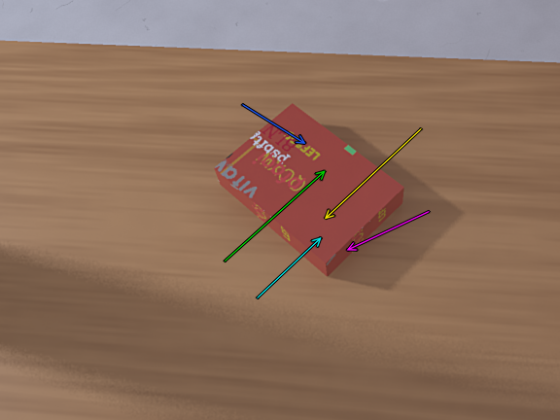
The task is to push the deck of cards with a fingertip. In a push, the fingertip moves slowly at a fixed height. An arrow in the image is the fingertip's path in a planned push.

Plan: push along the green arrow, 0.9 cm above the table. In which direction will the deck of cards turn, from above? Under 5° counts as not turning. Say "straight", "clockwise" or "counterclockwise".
straight
